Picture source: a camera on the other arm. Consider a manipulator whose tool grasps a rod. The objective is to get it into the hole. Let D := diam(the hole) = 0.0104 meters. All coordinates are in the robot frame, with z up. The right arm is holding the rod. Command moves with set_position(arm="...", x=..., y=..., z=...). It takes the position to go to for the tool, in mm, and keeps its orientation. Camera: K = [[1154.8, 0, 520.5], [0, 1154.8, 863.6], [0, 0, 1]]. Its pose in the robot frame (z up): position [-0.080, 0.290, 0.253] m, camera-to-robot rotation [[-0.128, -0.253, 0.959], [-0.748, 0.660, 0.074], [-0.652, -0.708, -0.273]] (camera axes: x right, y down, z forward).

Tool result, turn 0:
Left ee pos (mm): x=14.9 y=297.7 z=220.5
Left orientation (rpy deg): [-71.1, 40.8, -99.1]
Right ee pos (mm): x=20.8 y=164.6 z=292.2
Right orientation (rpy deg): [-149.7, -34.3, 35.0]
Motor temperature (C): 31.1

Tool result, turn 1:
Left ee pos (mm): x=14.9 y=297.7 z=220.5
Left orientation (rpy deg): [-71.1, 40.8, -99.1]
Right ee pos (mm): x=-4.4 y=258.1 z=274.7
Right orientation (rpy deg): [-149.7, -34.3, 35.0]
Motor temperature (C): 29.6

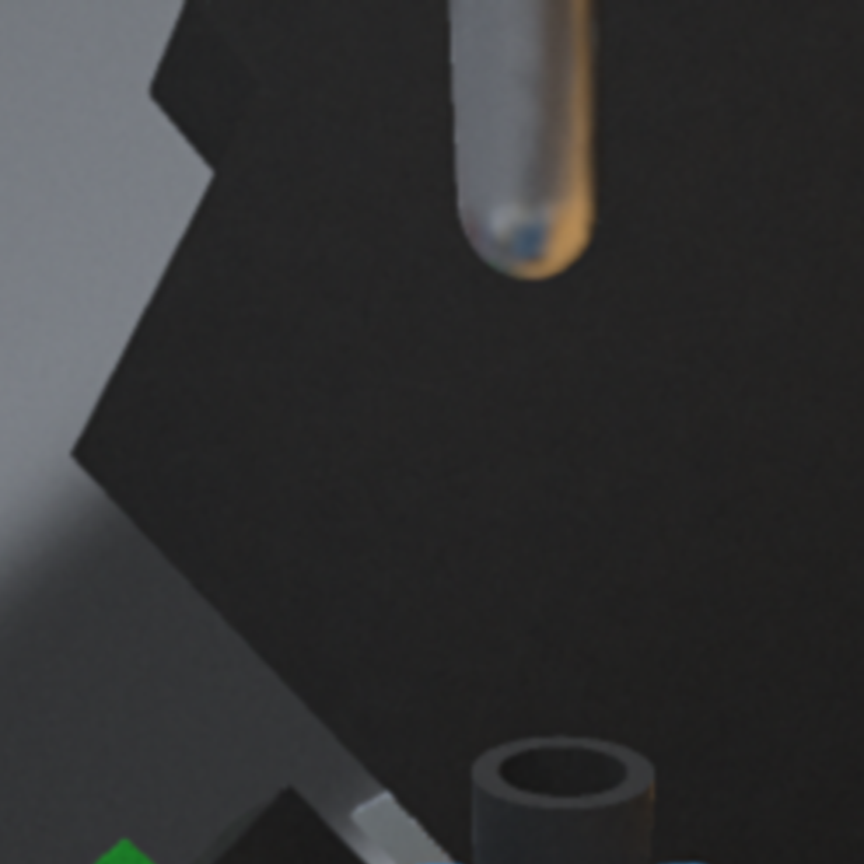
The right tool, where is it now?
x=-4.4 y=258.1 z=274.7
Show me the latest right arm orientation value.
[-149.7, -34.3, 35.0]
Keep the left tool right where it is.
set_position(arm="left", x=14.9, y=297.7, z=220.5)
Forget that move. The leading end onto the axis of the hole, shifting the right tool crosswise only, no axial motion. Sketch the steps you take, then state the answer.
Now at x=-4.4 y=258.1 z=274.7
Move by x=1.3 y=-2.5 z=-1.7
x: -4.4 + 1.3 = -3.1
y: 258.1 - 2.5 = 255.6
z: 274.7 - 1.7 = 273.0
=> set_position(arm="right", x=-3.1, y=255.6, z=273.0)
